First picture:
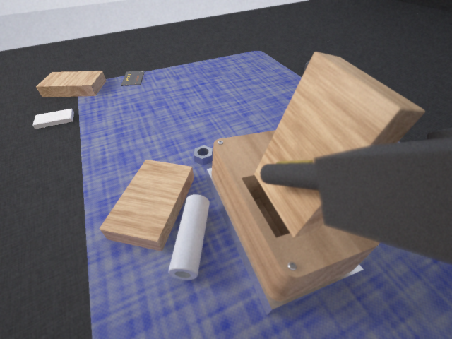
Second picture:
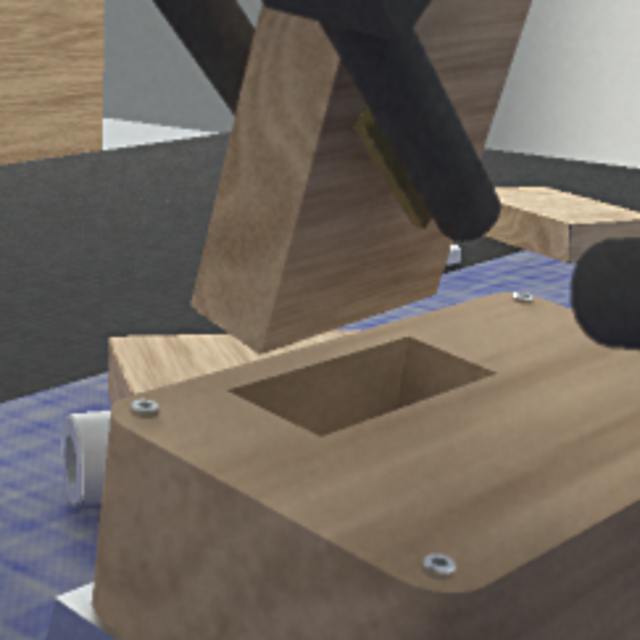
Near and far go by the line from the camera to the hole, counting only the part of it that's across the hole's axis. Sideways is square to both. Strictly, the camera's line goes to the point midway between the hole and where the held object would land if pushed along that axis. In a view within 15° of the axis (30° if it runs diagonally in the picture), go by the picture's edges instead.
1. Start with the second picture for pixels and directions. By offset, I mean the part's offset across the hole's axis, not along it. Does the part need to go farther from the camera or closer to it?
Farther from the camera, by 7 mm.
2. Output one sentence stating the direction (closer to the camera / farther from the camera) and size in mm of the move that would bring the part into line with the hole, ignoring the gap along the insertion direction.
Move it 7 mm farther from the camera.
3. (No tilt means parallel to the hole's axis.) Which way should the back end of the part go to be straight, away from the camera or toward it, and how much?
Away from the camera, 8.3 degrees.
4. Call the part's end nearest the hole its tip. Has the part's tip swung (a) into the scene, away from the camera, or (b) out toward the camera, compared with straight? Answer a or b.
a
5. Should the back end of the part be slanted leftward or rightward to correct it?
It should be slanted leftward.
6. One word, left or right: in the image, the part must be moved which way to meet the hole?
right
